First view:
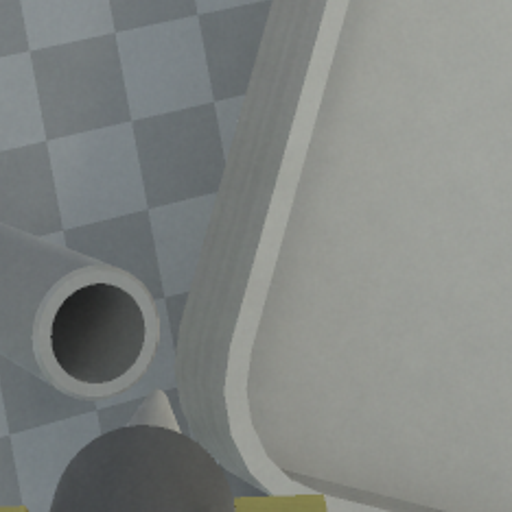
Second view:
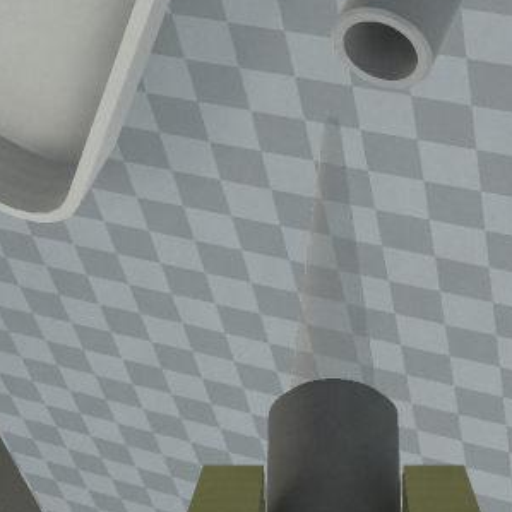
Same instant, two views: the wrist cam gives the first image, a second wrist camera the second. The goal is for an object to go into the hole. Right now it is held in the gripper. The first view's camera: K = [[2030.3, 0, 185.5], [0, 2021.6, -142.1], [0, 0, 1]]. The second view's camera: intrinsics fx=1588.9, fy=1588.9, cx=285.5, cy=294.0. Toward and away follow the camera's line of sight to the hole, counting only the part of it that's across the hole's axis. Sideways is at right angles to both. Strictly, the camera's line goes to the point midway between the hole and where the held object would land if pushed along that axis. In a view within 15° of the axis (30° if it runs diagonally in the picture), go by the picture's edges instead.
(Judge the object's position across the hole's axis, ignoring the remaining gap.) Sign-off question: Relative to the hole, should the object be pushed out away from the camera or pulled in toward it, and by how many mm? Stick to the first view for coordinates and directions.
In toward the camera, 1.7 mm

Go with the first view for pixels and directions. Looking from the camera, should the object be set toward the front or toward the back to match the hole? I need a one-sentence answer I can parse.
It should be set toward the front.

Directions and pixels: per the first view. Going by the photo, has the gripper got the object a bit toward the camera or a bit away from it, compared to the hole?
A bit away from the camera, 1.7 mm.

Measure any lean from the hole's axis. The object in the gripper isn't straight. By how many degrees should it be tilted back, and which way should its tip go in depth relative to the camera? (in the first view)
18.2°, tip toward the camera

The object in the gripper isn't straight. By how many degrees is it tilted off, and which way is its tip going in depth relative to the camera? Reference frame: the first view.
18.2°, tip away from the camera

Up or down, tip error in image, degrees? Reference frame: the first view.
Up 10.8°

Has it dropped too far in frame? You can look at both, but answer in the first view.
Yes

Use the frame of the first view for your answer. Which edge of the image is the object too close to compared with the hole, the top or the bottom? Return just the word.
bottom

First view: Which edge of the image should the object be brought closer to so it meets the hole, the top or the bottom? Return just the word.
top
